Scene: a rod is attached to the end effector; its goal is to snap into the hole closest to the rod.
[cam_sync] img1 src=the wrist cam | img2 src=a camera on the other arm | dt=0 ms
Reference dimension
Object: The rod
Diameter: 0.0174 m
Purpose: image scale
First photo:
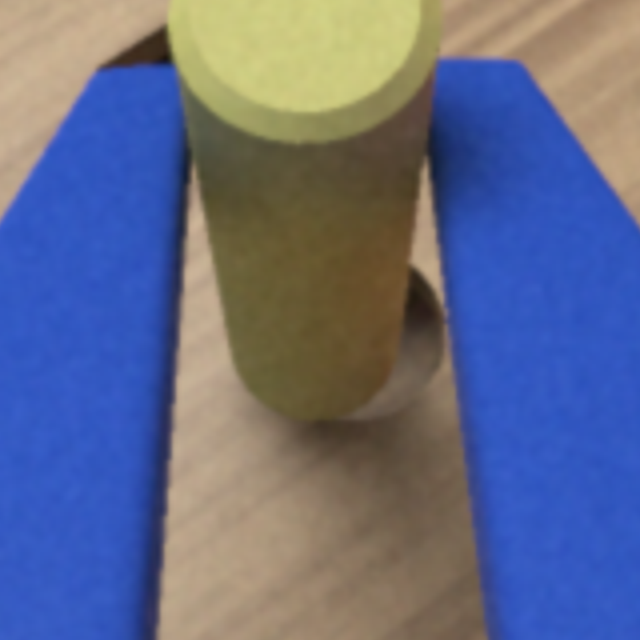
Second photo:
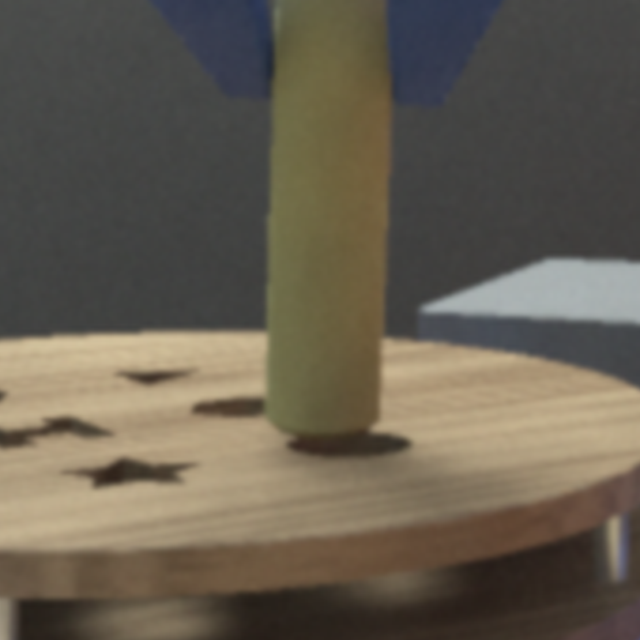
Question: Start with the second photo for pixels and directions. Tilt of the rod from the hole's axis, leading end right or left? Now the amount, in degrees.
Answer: Left, 2.1 degrees
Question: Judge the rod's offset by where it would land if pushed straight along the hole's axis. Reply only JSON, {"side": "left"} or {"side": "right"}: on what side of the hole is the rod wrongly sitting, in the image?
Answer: {"side": "left"}
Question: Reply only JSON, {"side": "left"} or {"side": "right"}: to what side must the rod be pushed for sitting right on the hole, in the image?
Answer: {"side": "right"}
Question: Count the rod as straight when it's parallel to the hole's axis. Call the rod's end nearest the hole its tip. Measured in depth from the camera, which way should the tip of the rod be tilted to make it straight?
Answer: Toward the camera
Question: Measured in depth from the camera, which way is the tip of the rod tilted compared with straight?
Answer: Away from the camera
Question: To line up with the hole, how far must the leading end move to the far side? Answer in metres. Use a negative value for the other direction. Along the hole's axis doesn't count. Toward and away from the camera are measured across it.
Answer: 0.0017
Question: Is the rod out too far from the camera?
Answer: No
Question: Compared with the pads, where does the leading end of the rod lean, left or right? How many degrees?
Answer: 0.0 degrees
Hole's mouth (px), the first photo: (353, 330)
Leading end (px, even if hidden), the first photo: (313, 339)
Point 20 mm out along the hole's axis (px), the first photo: (345, 254)
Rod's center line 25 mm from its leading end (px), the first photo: (311, 261)
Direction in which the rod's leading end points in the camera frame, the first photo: [0.06, 0.45, 0.89]
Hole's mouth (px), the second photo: (349, 443)
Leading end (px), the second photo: (322, 425)
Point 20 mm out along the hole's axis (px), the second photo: (349, 312)
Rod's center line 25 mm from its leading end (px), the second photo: (327, 263)
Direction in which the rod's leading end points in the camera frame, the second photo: [-0.04, 0.99, 0.14]
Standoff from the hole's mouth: 0.0032 m
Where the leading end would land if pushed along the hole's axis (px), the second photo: (322, 446)
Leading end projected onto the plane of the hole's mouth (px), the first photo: (315, 350)
